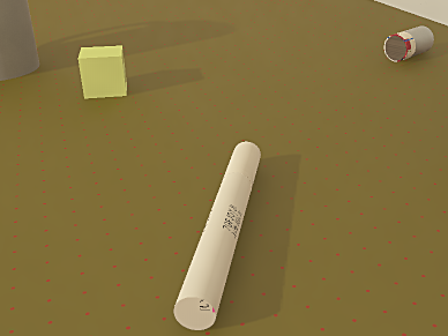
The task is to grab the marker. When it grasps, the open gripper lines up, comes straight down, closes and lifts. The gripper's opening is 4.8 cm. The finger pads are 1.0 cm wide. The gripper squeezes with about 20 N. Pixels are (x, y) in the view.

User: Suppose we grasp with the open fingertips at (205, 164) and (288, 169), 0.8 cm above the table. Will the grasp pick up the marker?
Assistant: Yes
